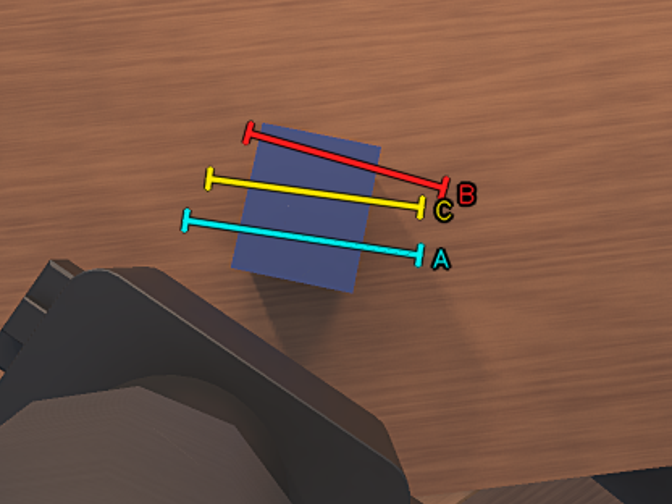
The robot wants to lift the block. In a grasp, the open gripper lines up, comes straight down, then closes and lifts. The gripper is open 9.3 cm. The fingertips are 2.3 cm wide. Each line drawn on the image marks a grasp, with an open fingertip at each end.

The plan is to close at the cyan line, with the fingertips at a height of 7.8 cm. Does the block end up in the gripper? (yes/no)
no
